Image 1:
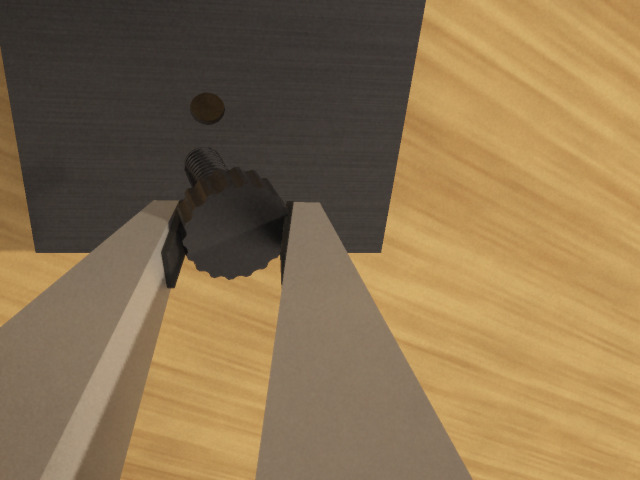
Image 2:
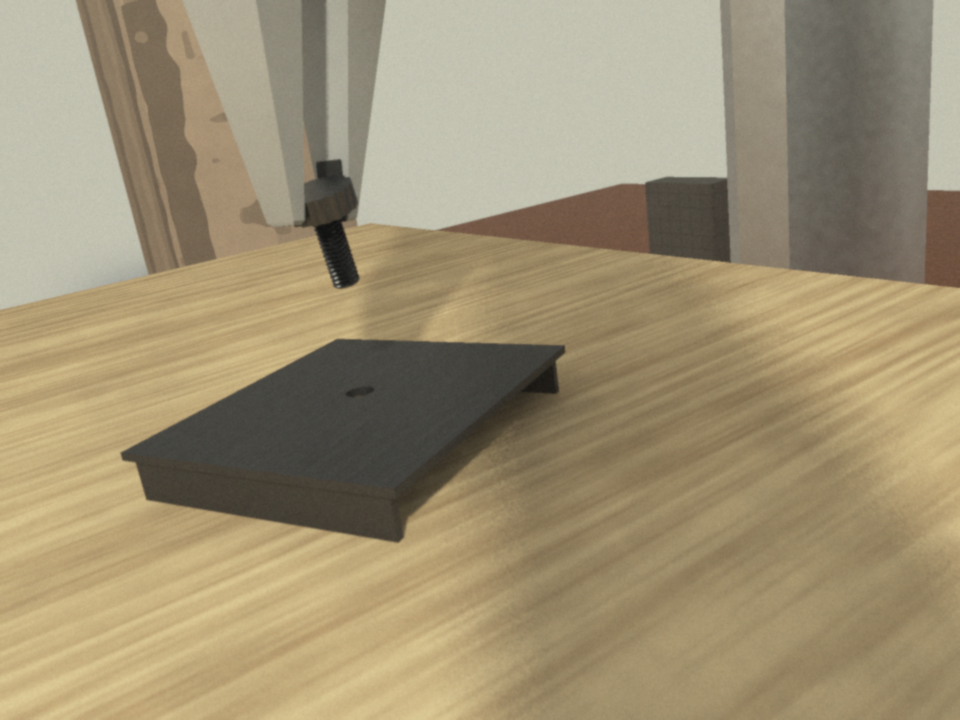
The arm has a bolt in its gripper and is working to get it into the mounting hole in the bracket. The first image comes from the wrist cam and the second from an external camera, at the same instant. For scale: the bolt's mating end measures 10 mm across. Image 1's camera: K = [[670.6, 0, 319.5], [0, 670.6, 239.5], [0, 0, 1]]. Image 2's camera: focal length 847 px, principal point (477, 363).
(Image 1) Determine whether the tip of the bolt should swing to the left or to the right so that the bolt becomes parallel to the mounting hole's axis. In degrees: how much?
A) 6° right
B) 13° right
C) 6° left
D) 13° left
B

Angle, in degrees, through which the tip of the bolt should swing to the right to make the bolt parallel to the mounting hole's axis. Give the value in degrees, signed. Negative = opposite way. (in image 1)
13

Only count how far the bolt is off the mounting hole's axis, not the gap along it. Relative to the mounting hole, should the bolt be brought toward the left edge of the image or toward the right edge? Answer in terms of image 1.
It should be brought toward the right edge.

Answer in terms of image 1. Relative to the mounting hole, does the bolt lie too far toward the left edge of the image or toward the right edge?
It lies too far toward the left edge.

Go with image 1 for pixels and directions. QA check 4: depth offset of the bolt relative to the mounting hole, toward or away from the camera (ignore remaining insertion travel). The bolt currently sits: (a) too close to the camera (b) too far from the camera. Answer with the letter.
a

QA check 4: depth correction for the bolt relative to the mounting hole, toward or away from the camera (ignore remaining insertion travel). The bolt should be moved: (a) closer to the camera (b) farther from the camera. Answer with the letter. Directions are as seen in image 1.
b

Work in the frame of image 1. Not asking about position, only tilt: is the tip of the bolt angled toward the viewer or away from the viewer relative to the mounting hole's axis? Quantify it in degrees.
away, 2°

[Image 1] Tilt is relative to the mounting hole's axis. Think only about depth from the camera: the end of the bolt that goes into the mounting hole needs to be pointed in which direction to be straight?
Toward the camera
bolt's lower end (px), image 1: (202, 163)
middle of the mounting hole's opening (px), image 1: (207, 108)
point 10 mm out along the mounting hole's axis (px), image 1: (207, 122)
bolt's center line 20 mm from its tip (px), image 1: (221, 201)
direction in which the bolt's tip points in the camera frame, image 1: [-0.36, -0.52, 0.77]
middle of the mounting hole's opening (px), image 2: (360, 391)
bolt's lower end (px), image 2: (346, 282)
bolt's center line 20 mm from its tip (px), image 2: (329, 230)
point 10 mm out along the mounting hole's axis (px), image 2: (355, 365)
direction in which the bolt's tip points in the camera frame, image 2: [0.21, 0.84, 0.51]
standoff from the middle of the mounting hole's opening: 41 mm
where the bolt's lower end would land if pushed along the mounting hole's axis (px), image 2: (367, 390)
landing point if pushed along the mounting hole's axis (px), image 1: (203, 101)

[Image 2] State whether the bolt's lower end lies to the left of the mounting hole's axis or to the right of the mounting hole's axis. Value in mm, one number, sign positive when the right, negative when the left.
3

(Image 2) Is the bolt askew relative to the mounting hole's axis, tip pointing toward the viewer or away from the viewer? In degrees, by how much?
away, 11°

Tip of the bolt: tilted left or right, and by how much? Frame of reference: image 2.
Right by 7°

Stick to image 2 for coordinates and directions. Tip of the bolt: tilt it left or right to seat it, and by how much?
Left by 7°
